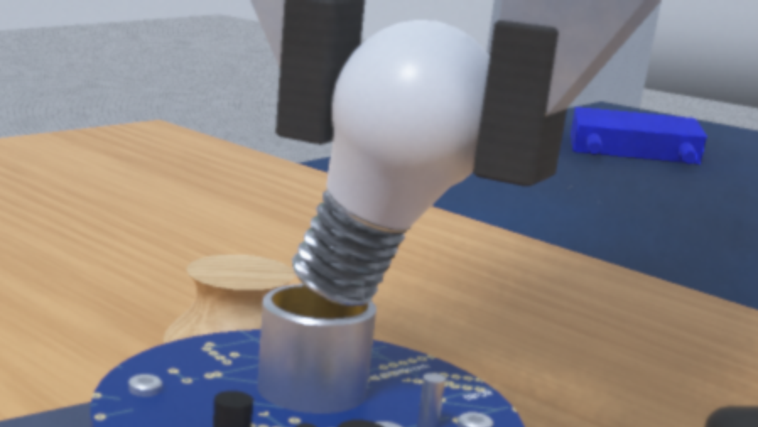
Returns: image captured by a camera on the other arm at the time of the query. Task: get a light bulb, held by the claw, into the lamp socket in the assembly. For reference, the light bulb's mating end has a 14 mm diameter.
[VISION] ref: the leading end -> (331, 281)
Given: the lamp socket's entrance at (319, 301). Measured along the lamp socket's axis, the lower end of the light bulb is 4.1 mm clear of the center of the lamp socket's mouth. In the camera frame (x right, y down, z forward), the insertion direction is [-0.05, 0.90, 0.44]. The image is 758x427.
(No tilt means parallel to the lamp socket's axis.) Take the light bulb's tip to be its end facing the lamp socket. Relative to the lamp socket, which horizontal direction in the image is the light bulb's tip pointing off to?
Left
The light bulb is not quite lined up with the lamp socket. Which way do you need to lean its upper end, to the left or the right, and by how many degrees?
To the left, 19°
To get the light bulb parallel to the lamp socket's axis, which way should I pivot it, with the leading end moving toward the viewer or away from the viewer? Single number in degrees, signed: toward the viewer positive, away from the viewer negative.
8
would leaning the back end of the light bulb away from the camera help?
yes
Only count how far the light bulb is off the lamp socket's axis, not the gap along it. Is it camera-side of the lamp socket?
Yes.
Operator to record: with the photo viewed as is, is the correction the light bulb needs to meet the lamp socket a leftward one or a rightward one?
Leftward
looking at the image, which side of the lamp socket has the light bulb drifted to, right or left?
right
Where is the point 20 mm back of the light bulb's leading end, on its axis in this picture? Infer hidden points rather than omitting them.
(388, 165)
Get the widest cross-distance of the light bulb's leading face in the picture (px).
88
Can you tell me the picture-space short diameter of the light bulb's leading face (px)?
37
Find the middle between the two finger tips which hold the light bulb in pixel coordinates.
(408, 154)
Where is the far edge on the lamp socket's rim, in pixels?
(321, 285)
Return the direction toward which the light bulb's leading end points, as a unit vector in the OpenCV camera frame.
[-0.35, 0.75, 0.56]
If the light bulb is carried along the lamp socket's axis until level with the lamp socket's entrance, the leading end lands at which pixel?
(329, 306)
